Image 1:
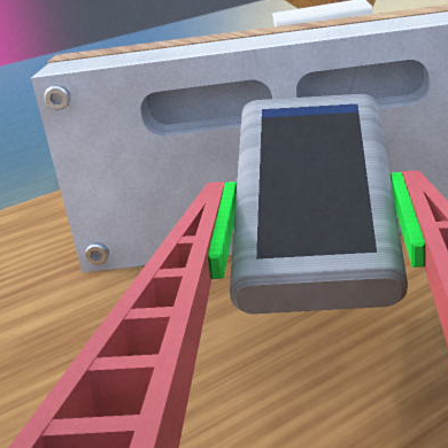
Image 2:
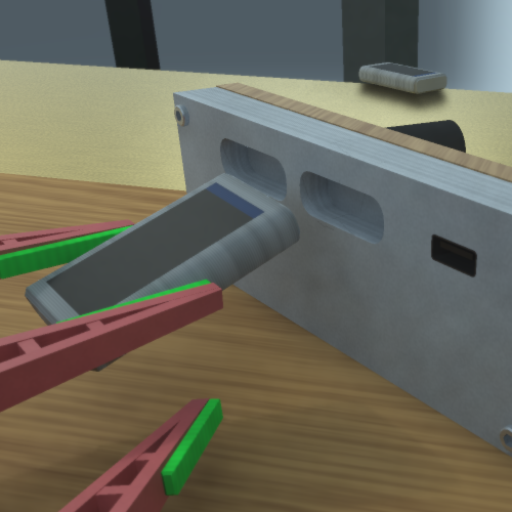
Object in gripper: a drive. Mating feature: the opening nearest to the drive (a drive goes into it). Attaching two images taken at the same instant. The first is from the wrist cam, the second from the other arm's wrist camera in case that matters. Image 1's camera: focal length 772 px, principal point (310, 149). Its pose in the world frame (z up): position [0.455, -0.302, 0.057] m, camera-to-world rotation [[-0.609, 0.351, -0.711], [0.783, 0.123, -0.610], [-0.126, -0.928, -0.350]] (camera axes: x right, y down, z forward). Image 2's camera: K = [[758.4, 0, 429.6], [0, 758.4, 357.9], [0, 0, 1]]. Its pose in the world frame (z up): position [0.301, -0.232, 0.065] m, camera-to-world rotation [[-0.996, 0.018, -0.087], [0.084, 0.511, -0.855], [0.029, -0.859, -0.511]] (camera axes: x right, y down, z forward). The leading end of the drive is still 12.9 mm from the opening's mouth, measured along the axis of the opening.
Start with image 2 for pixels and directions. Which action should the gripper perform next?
Swing the drive's rear end 16 degrees toward the top of the picture and 9 degrees to the near side, pivoting on its tip. Turn it 4 degrees counterclockwise, as seen from its rear end. Move the drive 5.0 mm toward the bottom of the picture and 12.3 mm to the near side. Then push it straight in.

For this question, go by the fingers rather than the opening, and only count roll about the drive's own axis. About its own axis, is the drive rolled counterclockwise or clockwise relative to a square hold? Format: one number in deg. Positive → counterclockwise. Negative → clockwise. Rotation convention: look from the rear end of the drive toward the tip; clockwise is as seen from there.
0
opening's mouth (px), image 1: (362, 88)
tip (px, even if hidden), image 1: (310, 111)
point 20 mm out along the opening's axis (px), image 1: (369, 113)
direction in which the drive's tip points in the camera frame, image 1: [-0.03, -0.63, 0.78]
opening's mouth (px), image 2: (339, 206)
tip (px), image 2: (263, 203)
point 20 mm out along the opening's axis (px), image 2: (269, 225)
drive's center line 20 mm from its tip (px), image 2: (194, 246)
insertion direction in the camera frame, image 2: [0.72, -0.33, 0.60]
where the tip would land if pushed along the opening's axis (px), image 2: (307, 193)
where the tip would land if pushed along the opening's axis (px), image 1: (309, 95)
